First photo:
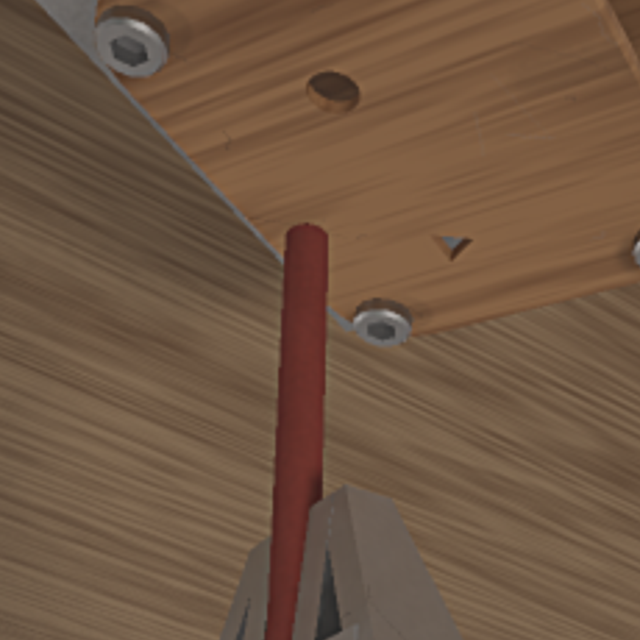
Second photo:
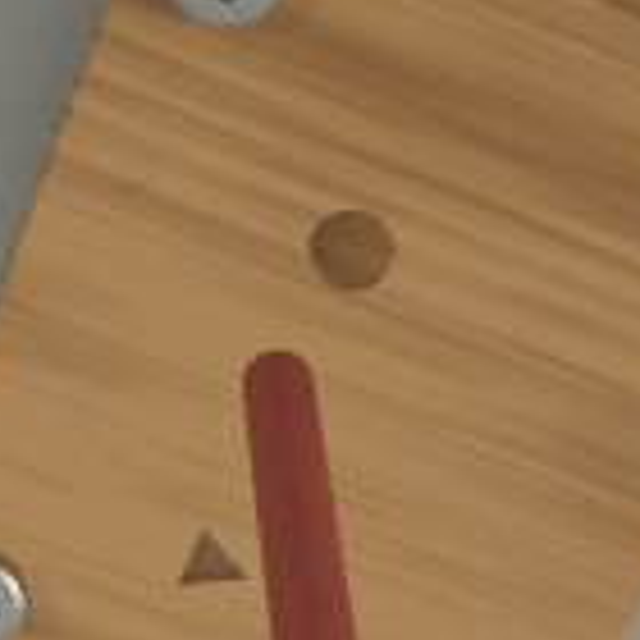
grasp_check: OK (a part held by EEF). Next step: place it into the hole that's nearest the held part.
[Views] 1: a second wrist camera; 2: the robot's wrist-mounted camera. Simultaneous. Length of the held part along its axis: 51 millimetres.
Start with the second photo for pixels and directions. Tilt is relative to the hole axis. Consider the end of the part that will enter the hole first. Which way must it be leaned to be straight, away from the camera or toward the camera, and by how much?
Away from the camera, 3°
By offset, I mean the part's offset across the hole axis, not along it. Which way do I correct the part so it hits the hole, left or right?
right
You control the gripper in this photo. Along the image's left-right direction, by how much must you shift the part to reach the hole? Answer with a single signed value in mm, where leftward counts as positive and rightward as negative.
-3.5 mm
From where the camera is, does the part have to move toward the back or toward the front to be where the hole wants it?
front
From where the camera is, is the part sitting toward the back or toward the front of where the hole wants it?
back
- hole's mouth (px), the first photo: (333, 92)
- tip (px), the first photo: (307, 234)
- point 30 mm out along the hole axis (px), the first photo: (282, 355)
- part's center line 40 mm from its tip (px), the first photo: (293, 619)
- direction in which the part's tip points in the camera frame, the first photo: [0.00, -0.88, 0.48]
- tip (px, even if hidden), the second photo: (277, 377)
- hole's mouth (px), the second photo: (351, 251)
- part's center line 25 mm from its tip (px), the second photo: (312, 631)
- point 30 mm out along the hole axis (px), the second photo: (334, 482)
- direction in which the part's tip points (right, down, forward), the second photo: [-0.03, -0.58, 0.82]
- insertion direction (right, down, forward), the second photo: [0.09, -0.52, 0.85]
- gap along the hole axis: 13.5 mm
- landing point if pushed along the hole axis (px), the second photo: (288, 281)
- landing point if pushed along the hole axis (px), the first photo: (328, 125)
